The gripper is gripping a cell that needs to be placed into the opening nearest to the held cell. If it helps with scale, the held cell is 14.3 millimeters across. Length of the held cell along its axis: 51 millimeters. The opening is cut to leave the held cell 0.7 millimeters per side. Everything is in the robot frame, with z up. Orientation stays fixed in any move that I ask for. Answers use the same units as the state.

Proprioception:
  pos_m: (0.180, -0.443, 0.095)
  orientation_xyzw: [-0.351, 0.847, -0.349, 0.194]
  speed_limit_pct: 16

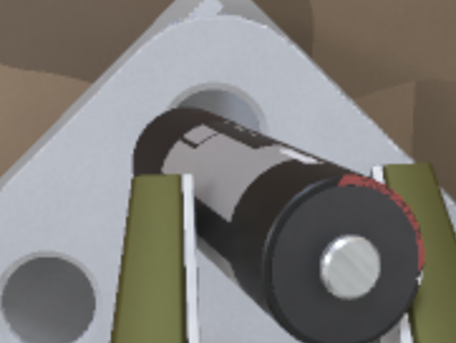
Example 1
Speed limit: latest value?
16%

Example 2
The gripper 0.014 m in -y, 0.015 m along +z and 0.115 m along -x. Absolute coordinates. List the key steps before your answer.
Now at (0.180, -0.443, 0.095)
Move by (-0.115, -0.014, 0.015)
x: 0.180 - 0.115 = 0.065
y: -0.443 - 0.014 = -0.457
z: 0.095 + 0.015 = 0.110
Answer: (0.065, -0.457, 0.110)
